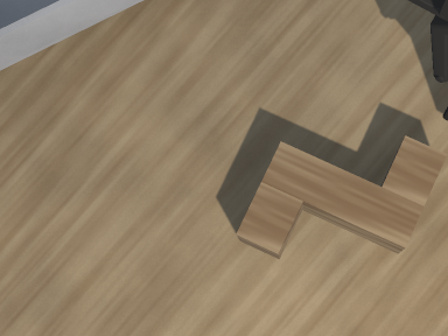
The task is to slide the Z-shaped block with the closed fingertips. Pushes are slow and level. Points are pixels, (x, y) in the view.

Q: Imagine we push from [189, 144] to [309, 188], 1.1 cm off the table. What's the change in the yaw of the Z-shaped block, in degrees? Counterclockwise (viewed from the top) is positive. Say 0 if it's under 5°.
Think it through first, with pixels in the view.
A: In the view, it goes mostly right.
The center of mass is at [340, 198].
The push's line passes through the center of mass.
Pushing right, through the center of mass, slides it with almost no turn.
Answer: 0
